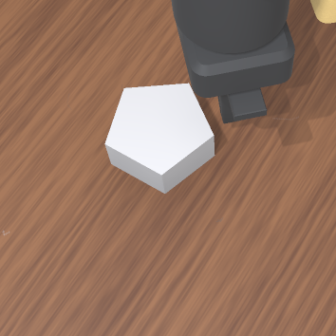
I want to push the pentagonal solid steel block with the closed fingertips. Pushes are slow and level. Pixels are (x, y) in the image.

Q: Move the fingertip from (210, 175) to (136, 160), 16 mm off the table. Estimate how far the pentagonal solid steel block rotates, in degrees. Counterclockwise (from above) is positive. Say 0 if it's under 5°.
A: -41
